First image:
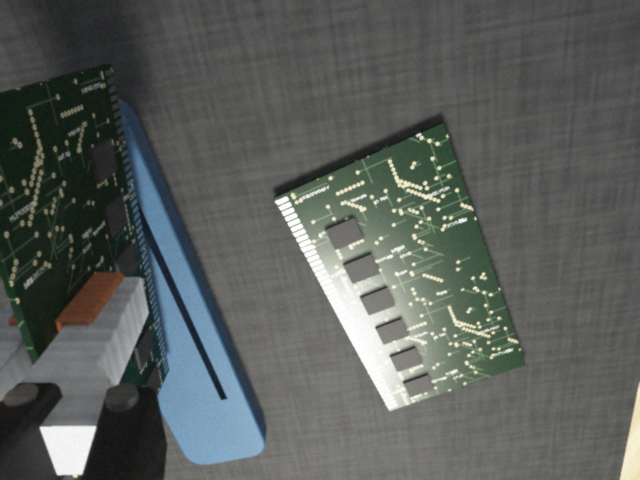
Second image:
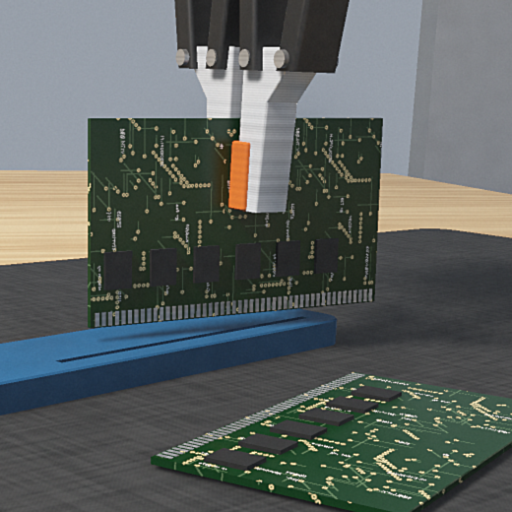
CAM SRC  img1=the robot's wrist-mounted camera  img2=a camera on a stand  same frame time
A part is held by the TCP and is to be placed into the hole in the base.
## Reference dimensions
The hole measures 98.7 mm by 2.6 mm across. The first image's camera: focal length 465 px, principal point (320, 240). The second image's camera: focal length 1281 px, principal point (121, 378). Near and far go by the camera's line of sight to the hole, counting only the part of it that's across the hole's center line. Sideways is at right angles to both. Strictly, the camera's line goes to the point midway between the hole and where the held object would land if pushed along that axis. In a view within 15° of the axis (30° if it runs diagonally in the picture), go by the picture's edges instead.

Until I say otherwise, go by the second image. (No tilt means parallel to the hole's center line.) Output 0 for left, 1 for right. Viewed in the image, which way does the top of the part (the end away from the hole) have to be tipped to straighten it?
1

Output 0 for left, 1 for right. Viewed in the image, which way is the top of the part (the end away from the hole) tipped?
0

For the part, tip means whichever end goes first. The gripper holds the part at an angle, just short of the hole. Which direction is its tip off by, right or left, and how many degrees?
Right, 2 degrees

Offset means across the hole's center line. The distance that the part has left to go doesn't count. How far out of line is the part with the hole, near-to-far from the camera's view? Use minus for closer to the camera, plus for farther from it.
+15 mm

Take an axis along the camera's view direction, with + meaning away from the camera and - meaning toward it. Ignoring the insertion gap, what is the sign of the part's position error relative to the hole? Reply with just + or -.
+

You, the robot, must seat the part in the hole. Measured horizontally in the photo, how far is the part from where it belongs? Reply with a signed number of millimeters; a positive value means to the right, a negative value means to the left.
+12 mm

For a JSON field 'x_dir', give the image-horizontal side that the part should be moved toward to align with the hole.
left
